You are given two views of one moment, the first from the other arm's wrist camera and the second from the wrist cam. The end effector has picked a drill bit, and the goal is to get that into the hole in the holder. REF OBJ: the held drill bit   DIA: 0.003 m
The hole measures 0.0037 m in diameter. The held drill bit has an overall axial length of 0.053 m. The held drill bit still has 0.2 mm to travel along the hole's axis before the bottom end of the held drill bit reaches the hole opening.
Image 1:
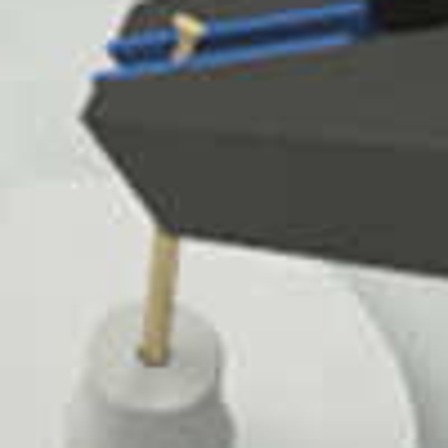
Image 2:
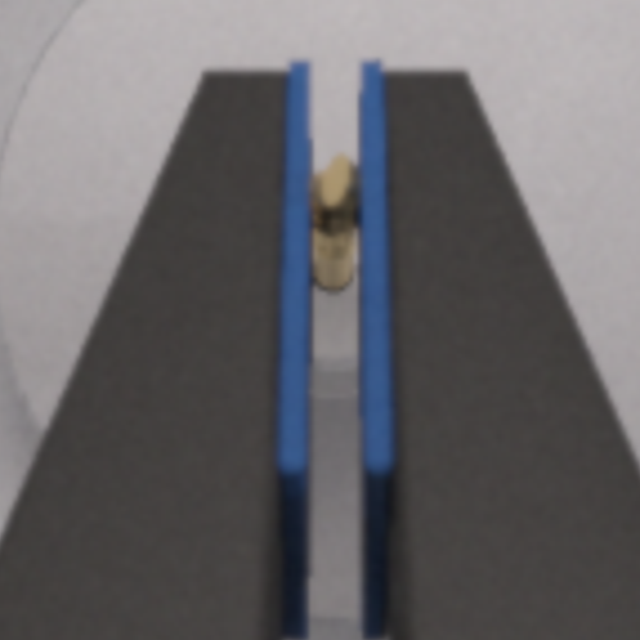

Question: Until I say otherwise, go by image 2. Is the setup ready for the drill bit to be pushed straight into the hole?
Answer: Yes. It's lined up and straight, so slide it straight in.
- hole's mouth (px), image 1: [154, 353]
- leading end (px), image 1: [155, 352]
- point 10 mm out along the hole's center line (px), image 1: [159, 298]
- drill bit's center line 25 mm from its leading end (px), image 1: [169, 209]
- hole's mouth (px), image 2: [332, 270]
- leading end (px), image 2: [333, 270]
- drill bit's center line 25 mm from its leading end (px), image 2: [334, 236]
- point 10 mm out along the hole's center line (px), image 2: [332, 256]
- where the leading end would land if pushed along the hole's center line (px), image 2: [333, 270]
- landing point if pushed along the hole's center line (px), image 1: [155, 353]
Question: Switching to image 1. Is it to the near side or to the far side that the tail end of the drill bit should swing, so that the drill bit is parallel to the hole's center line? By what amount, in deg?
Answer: 0°
